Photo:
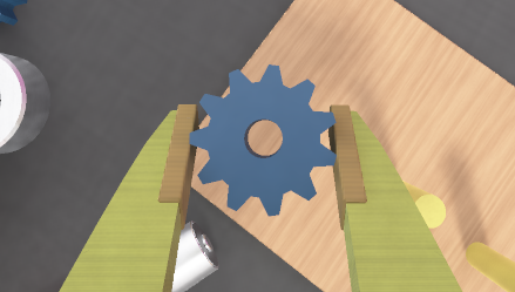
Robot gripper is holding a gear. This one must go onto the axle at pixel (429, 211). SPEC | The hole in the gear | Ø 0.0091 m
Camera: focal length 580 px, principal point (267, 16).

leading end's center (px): (265, 137)
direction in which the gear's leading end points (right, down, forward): [0.03, 0.19, 0.98]
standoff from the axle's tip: 8 mm
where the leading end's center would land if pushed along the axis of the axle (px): (265, 136)
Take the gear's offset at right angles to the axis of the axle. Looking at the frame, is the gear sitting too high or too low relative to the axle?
Too high
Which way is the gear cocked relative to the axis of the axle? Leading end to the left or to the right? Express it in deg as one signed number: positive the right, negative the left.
1
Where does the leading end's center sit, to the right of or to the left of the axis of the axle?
left
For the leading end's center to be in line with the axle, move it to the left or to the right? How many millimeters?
right, 44 mm
